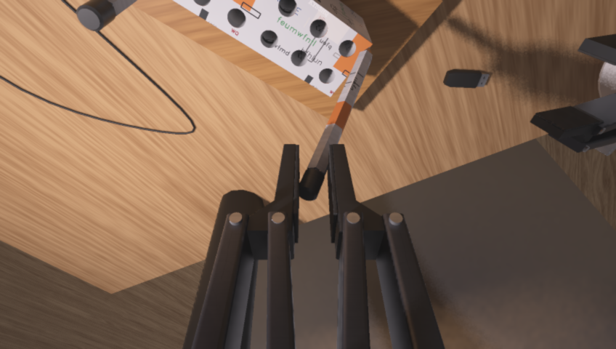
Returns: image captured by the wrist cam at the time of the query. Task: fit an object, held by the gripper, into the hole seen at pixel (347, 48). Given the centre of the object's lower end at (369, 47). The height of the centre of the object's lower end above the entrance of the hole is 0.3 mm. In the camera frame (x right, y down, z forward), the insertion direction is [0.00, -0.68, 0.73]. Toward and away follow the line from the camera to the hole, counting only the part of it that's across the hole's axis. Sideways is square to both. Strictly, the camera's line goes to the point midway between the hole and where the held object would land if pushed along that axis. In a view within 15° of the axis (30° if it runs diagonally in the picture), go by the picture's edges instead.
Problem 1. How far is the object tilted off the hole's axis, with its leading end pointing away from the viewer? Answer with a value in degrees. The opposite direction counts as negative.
0.0
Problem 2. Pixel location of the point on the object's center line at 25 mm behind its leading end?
(360, 67)
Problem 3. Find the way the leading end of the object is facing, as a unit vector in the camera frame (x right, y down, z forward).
[0.33, -0.73, 0.59]
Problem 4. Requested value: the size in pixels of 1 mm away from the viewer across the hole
1.4
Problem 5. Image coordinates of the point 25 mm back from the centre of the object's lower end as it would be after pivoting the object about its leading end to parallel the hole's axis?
(375, 63)
